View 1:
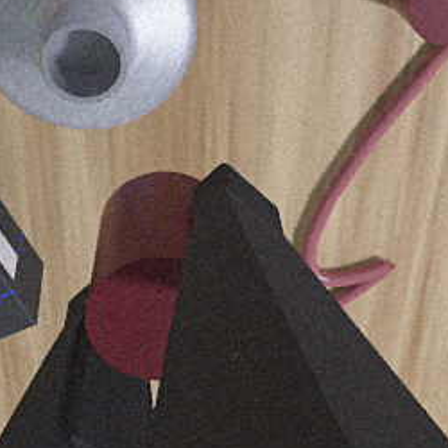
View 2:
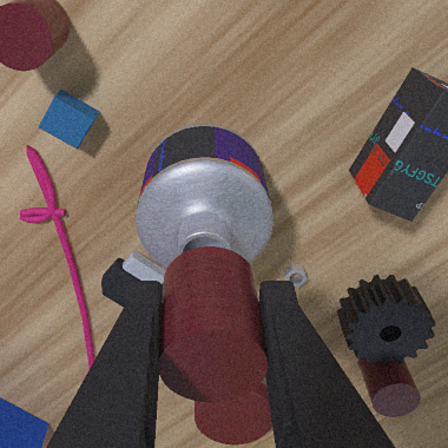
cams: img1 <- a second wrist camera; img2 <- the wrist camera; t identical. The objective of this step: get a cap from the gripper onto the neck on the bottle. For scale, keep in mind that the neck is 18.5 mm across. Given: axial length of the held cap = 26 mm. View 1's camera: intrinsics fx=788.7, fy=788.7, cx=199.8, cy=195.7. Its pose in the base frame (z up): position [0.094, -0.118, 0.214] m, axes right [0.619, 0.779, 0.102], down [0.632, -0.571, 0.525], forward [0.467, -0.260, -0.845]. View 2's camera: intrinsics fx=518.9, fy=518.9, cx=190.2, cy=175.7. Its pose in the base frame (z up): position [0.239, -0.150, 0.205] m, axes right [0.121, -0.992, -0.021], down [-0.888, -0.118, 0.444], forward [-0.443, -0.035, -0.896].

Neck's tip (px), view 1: (84,64)
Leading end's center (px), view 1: (165,228)
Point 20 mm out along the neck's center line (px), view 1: (81,105)
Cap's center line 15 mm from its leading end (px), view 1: (164,277)
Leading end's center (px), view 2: (209,281)
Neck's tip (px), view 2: (204,255)
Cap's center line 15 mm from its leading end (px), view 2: (211,326)
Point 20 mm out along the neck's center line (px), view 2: (204,293)
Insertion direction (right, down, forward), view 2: [0.02, -0.44, 0.90]
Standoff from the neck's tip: 40.2 mm
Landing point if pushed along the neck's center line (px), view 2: (207,203)
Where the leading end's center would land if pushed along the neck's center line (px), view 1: (153,125)
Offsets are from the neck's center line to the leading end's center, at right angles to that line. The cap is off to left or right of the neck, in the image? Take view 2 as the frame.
Right
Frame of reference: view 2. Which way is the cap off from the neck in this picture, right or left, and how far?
Right, 1.3 mm
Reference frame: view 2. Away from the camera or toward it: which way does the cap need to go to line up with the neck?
away
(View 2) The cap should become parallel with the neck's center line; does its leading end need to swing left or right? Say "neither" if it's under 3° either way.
neither
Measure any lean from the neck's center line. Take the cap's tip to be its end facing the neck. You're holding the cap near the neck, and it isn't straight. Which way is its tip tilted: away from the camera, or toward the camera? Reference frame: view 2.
toward
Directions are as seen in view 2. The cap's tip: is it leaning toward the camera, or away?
toward
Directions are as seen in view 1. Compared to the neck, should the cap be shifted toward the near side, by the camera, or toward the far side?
Toward the near side, 14.6 mm.
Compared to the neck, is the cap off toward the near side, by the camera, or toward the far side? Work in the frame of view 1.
Toward the far side, 14.6 mm.
